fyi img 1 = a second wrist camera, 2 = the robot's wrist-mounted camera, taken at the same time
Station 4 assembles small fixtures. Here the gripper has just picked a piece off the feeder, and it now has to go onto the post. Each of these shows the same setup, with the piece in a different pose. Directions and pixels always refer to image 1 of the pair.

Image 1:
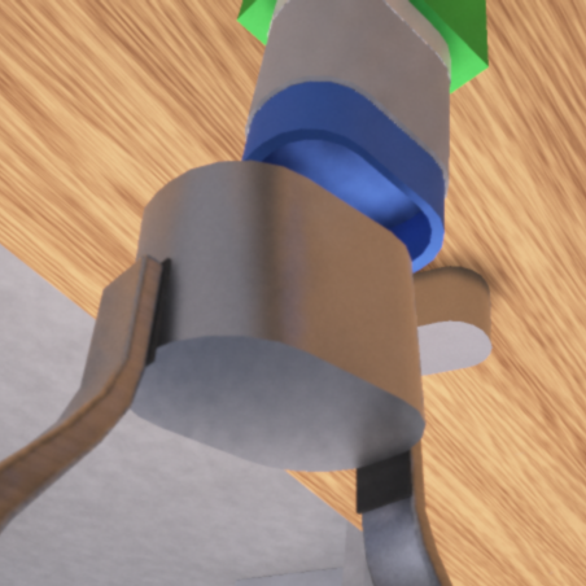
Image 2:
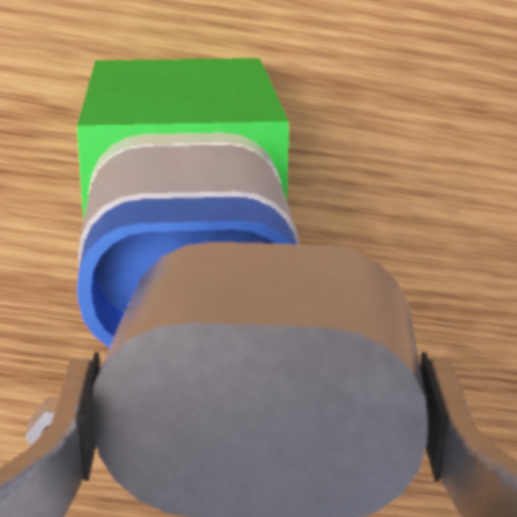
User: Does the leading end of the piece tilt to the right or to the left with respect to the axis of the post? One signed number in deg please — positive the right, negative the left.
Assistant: -7
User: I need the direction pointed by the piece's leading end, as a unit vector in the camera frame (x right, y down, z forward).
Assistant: [0.06, -0.84, 0.54]

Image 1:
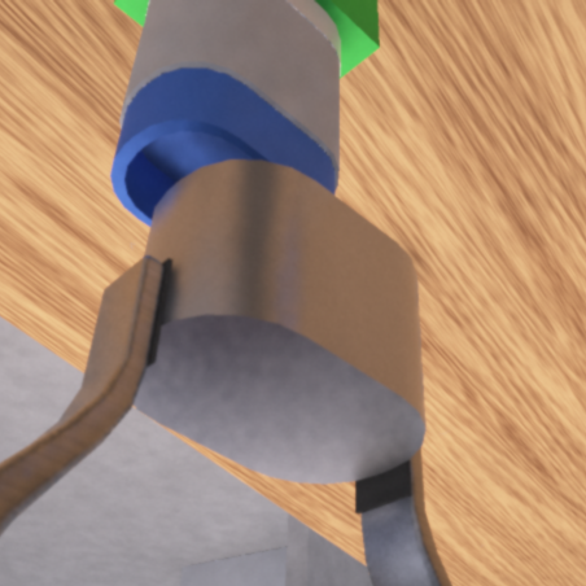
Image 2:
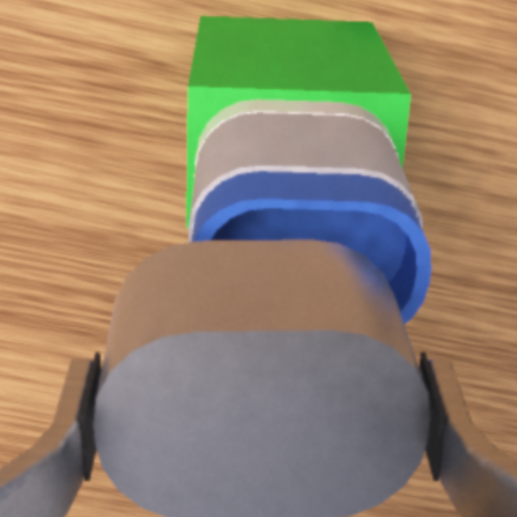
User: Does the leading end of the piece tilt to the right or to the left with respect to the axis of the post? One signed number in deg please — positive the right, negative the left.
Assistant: +1
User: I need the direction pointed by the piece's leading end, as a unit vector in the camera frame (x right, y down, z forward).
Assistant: [0.11, -0.78, 0.62]

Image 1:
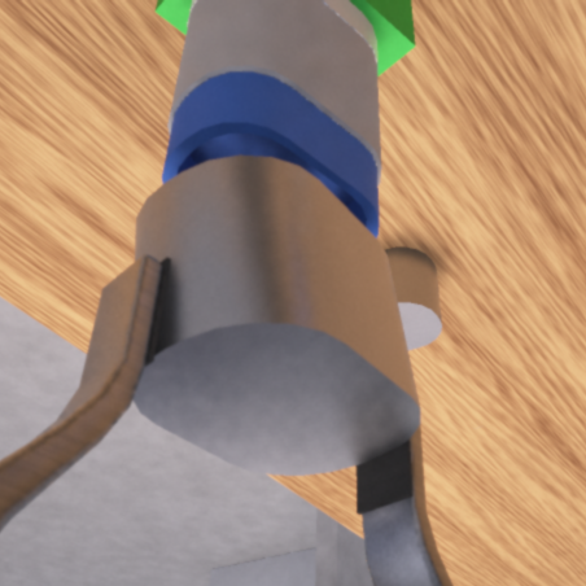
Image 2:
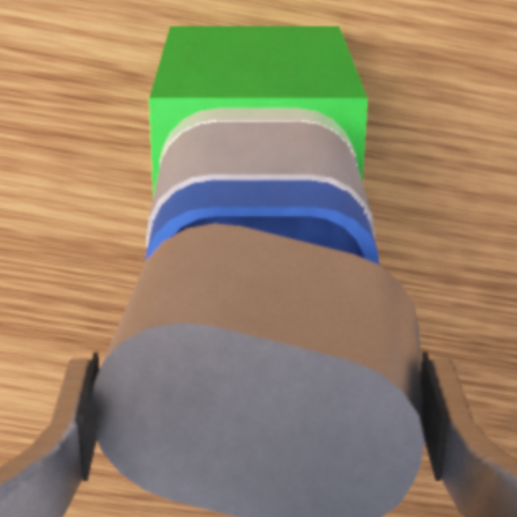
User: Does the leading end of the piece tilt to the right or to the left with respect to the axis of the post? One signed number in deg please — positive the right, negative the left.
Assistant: -8
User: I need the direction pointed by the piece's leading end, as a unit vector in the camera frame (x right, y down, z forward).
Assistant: [-0.04, -0.81, 0.59]

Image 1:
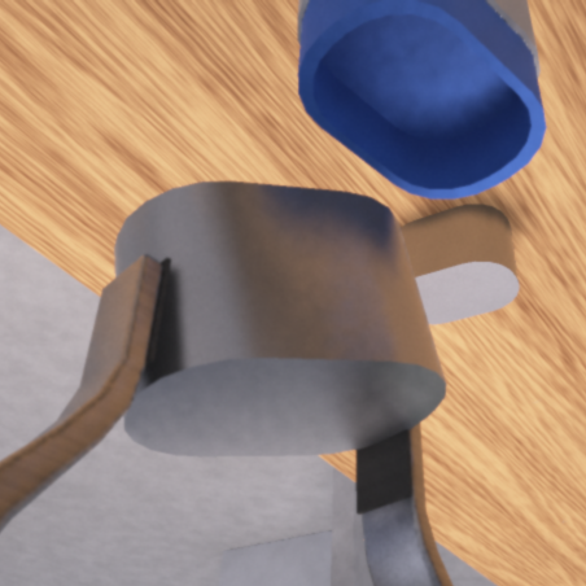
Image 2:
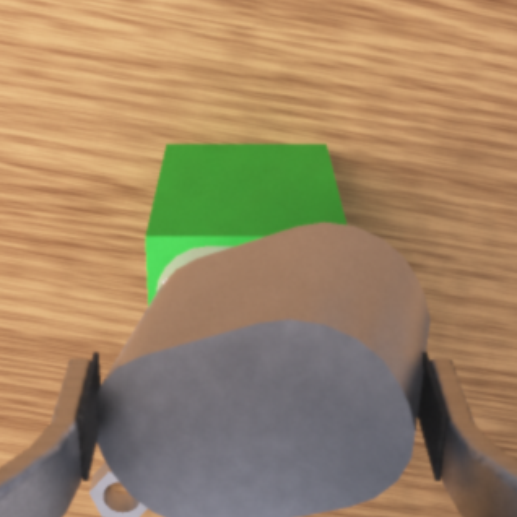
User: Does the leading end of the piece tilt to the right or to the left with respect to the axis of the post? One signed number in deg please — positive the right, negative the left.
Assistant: -12
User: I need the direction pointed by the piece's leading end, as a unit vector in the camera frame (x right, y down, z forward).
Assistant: [-0.12, -0.84, 0.52]

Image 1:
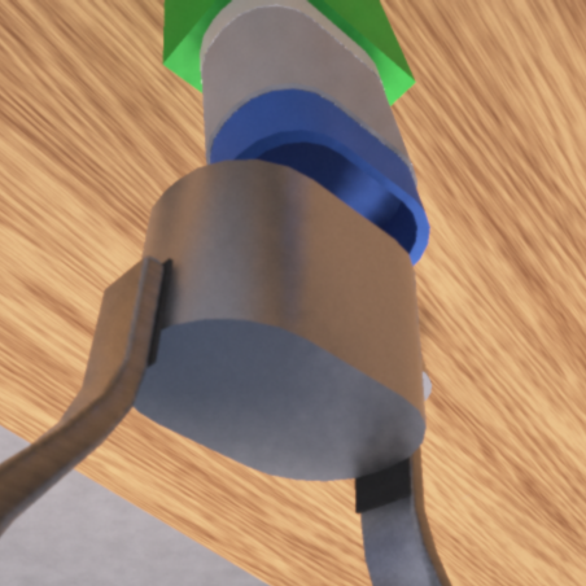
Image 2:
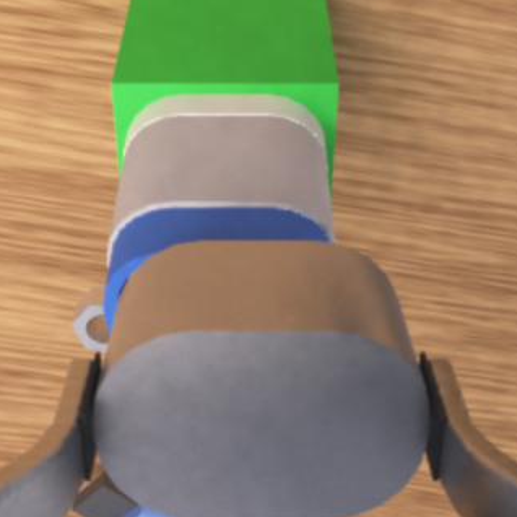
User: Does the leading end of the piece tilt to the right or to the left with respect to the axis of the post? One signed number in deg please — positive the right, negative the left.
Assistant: +9
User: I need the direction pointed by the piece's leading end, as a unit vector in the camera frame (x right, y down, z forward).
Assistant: [0.09, -0.79, 0.61]

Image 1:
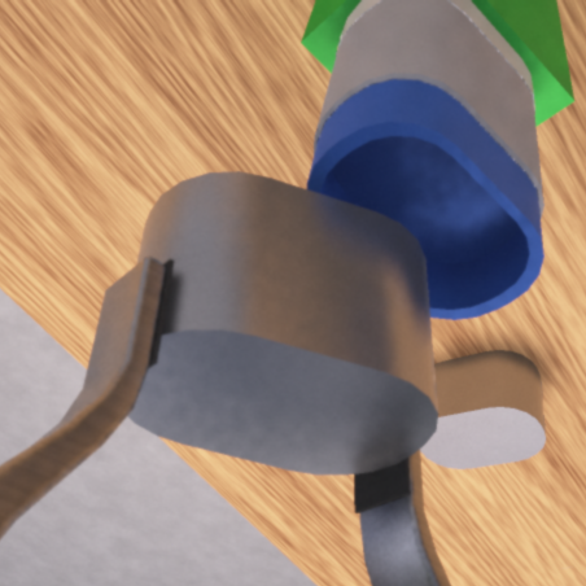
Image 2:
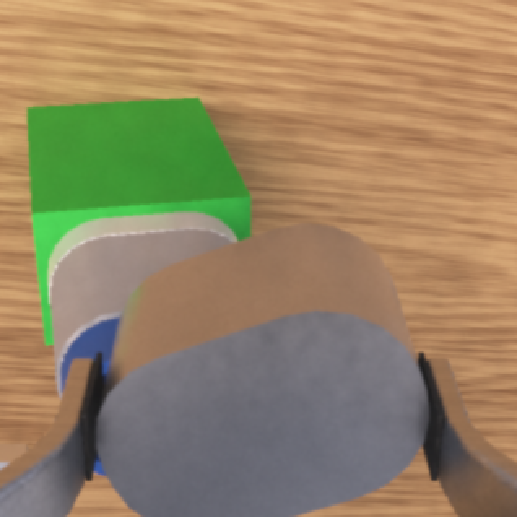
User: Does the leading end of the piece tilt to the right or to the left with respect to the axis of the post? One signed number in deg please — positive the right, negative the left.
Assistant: -8
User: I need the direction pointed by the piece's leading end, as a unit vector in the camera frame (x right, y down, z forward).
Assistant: [0.09, -0.79, 0.61]
